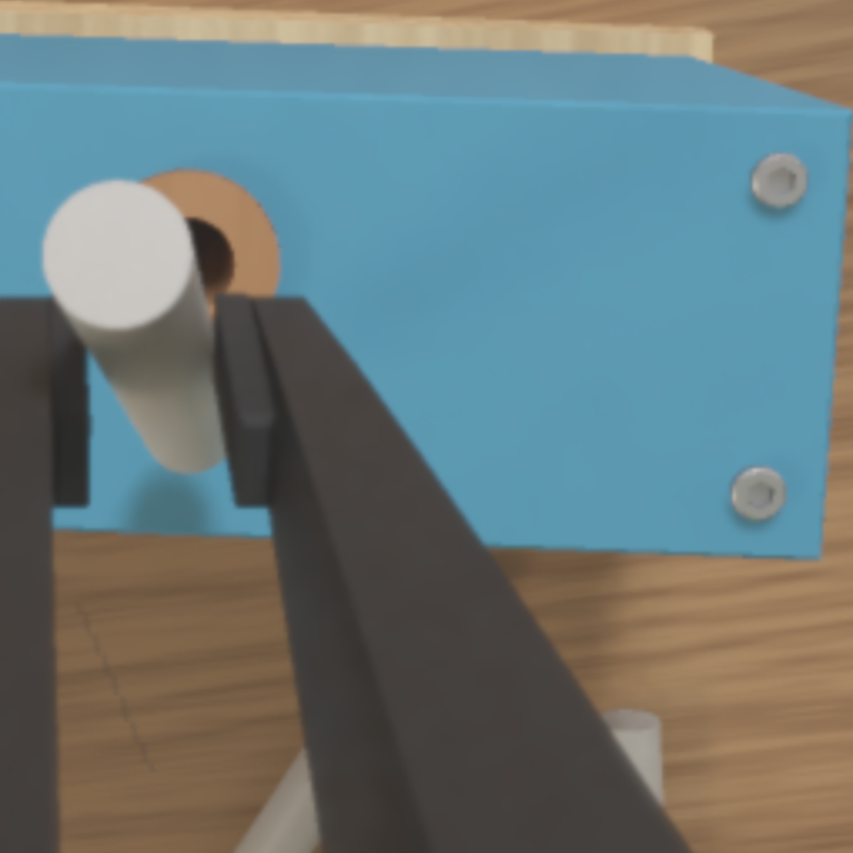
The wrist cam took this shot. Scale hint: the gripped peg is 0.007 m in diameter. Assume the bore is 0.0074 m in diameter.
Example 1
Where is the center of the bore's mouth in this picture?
(186, 264)

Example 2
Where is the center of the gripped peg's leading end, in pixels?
(189, 427)

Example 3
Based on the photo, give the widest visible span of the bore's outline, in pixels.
96 px

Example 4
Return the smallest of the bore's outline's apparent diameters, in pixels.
94 px

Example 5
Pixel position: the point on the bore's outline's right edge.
(235, 264)

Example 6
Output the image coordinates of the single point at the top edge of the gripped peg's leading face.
(190, 380)

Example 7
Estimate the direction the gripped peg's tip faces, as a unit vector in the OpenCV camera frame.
[0.11, 0.21, 0.97]

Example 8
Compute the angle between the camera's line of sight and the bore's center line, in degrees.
9 degrees

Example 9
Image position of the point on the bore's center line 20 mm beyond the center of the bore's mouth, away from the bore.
(192, 310)

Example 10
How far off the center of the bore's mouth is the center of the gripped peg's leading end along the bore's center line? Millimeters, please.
Hard to tell when looking along the axis: about 0 to 19 mm. A side view would settle it.

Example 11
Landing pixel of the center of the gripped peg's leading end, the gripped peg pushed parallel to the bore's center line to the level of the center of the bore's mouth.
(187, 403)

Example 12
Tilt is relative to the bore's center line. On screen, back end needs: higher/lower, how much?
Lower, 19°

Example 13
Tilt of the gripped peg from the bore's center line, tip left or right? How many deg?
right, 4 degrees

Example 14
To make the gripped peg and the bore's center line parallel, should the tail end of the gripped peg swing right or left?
right

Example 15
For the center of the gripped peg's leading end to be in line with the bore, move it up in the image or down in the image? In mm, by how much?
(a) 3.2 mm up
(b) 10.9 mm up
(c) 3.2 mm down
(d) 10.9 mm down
b

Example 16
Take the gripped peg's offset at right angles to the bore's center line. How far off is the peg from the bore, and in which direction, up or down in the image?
10.9 mm down
